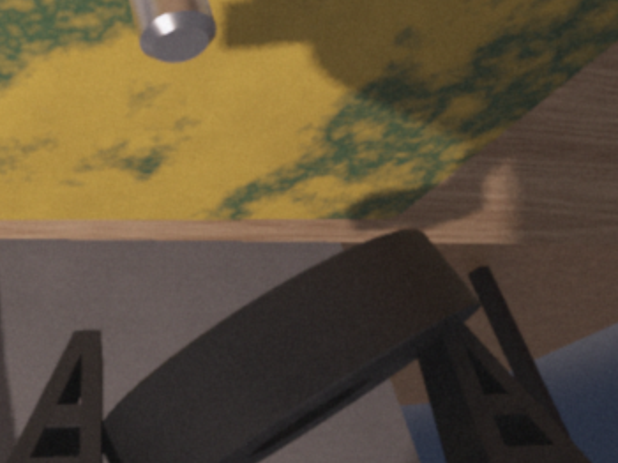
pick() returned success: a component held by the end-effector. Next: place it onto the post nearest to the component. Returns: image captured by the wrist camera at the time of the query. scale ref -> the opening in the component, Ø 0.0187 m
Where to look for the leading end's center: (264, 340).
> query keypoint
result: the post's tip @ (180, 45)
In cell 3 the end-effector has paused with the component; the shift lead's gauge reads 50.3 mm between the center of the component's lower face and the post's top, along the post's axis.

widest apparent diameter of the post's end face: 57 px
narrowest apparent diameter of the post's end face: 34 px
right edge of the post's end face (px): (208, 37)
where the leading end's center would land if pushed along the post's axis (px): (183, 47)
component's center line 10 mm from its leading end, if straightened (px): (286, 420)
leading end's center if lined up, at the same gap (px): (261, 339)
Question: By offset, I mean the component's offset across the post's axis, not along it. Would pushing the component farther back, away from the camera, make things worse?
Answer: Yes
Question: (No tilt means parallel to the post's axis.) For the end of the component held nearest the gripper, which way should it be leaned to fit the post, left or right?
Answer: left
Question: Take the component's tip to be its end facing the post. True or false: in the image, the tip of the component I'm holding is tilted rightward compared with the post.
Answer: False
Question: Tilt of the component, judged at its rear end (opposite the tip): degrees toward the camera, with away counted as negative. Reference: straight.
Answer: -5°
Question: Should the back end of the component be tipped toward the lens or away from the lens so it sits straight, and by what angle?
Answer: Toward the lens, 5°
